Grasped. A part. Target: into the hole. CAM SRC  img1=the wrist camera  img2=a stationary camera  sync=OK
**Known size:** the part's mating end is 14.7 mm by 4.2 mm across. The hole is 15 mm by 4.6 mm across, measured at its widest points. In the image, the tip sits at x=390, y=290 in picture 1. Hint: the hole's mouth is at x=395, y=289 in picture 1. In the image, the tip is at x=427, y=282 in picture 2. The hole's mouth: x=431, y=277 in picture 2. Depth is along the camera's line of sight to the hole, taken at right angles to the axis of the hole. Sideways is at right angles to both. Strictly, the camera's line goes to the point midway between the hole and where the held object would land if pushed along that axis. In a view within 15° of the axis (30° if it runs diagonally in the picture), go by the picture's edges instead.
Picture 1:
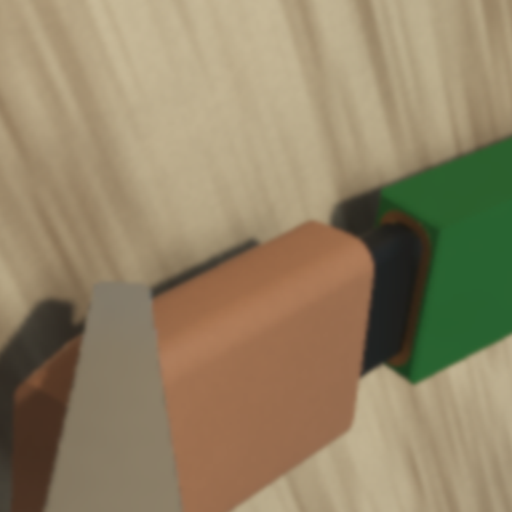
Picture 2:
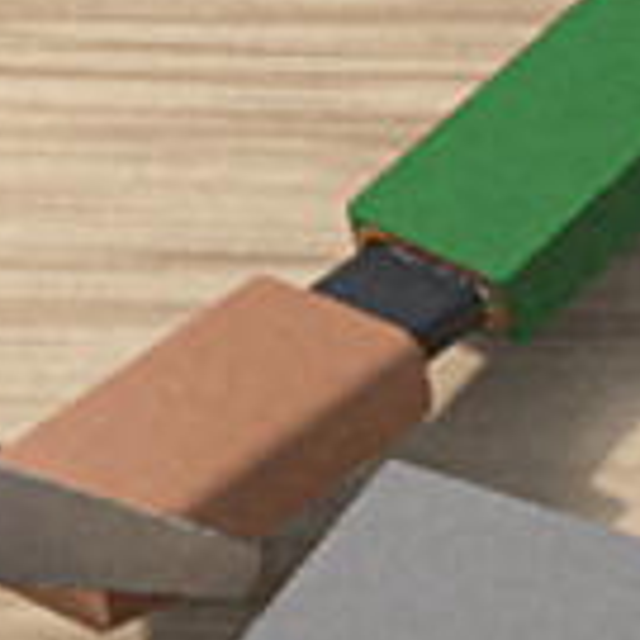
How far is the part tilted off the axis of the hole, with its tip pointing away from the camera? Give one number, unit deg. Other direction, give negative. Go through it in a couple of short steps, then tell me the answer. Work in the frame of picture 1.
Tip at x=390, y=290
30 mm back along its center line: x=191, y=408
If it were straight, that would be at x=160, y=394
The difference has a component of 20.4 px closer to the camera
At about 6.44 px/mm, that's 20.4 / 6.44 = 3.2 mm
Its tail end leans asin(3.2 / 30) = 6° that way, so its tip points farther from the camera
=> 6
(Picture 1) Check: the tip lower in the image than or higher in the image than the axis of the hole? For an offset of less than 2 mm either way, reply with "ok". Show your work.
Tip at x=390, y=290, hole at x=395, y=289
Gap along the axis ≈ 0.5 mm
Pushed straight in, it lands at x=394, y=288
Its miss has a component of 1.3 px up in the image
Scale that way ≈ 10.2 px/mm
Offset = 1.3 / 10.2 = 0.1 mm
=> ok
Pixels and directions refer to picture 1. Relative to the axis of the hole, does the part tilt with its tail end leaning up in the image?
No
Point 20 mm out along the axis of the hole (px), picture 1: x=248, y=356
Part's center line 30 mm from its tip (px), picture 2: x=180, y=458
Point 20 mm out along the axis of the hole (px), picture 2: x=279, y=416
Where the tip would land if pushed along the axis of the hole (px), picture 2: x=431, y=279
